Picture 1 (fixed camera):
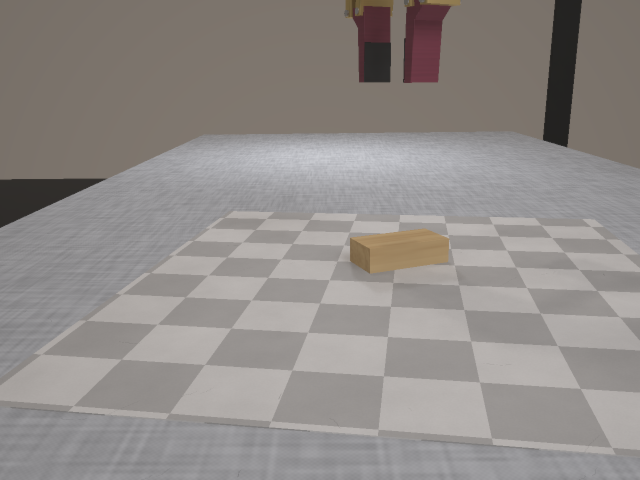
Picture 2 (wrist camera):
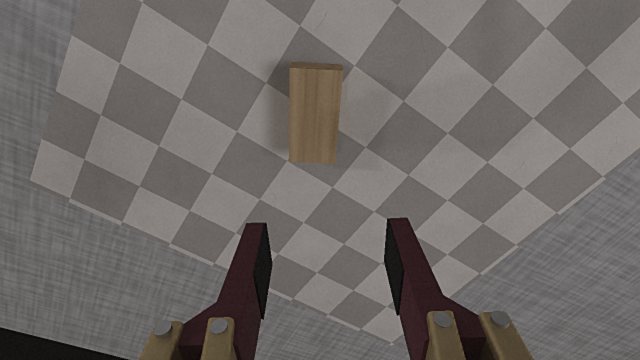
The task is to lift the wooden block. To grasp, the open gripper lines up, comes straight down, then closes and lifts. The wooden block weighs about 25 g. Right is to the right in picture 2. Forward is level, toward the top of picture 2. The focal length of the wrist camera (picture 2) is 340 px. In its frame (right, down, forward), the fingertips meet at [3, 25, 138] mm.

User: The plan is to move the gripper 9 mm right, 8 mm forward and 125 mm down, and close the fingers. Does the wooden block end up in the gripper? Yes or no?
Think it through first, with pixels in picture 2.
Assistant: Open fingertips: [302, 117] and [368, 114]
Their height above the table: 7 mm
Way in: a finger hits the wooden block at [302, 137].
Answer: No

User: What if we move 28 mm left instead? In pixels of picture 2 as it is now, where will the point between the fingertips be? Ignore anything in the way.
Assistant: [259, 242]

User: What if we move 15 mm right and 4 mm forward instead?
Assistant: [363, 233]
